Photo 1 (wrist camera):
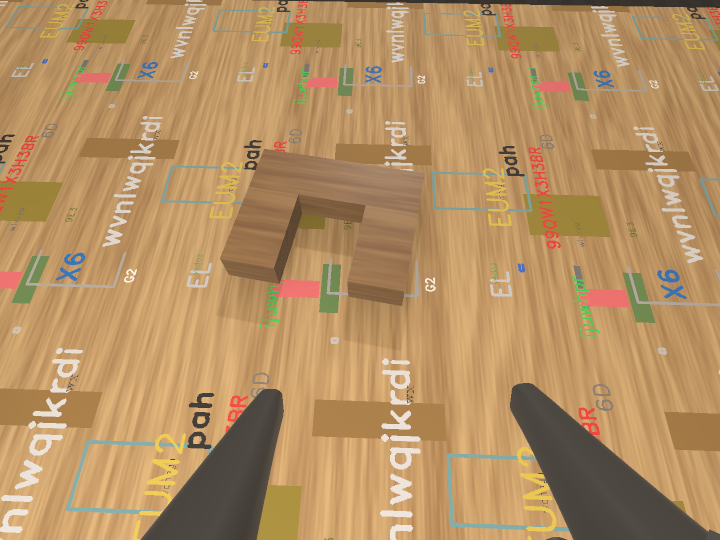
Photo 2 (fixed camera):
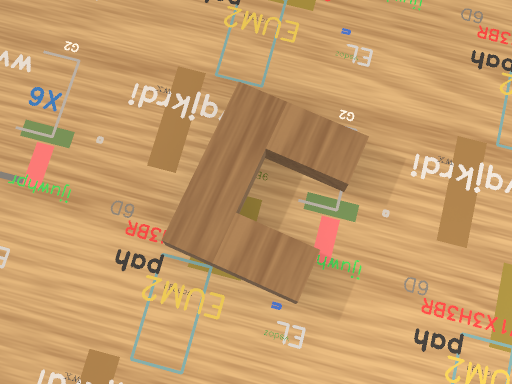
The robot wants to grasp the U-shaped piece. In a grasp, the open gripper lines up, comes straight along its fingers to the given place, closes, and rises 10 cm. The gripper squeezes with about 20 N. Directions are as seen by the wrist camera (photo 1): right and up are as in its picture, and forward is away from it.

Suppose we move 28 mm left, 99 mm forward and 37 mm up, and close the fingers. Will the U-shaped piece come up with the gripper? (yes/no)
no

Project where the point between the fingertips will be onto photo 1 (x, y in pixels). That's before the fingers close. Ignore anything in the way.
[322, 266]

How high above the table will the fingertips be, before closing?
7 mm
